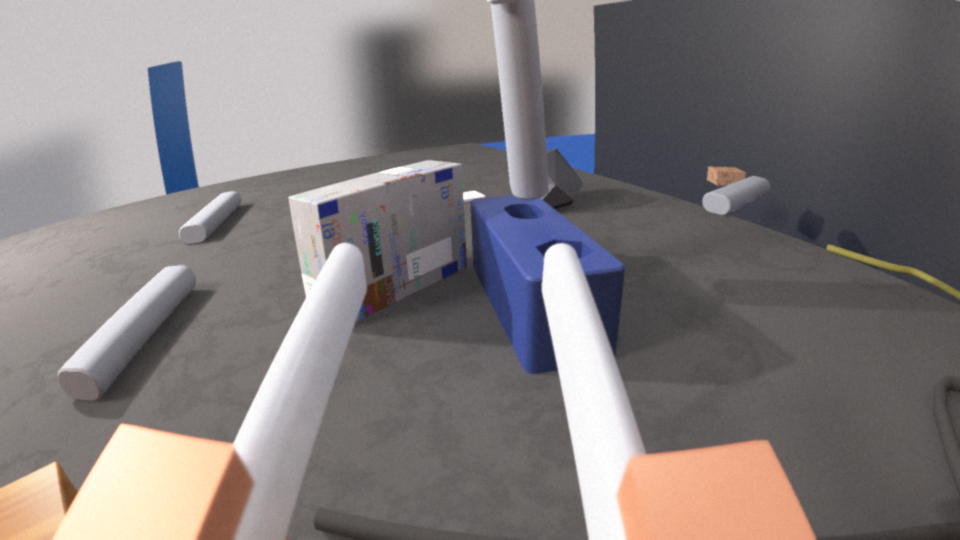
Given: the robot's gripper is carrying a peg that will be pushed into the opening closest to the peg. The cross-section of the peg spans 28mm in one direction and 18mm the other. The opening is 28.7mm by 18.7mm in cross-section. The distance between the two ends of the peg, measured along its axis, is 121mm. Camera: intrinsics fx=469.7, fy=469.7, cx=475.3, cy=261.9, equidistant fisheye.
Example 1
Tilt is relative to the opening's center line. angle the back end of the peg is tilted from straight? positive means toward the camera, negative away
+10°

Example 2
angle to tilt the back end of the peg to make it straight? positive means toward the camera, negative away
-10°

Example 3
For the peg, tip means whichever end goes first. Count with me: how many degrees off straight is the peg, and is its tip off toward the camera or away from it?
10 degrees, away from the camera.

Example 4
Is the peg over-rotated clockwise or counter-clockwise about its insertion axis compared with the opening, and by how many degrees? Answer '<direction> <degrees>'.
clockwise 9

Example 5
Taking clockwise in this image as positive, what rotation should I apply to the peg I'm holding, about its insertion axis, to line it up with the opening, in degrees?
-9°

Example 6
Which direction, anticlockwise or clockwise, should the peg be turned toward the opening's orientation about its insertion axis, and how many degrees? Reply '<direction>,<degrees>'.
anticlockwise,9

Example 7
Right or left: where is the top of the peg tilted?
left

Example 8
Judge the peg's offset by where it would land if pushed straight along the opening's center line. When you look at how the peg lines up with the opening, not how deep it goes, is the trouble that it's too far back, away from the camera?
No

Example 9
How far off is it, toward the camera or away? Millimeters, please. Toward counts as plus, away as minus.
+9.0 mm

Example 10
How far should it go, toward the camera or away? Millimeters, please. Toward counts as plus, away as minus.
-9.0 mm

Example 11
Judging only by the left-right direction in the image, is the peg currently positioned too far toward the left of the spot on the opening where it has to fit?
No

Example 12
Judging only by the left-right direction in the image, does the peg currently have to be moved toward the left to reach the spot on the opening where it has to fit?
Yes
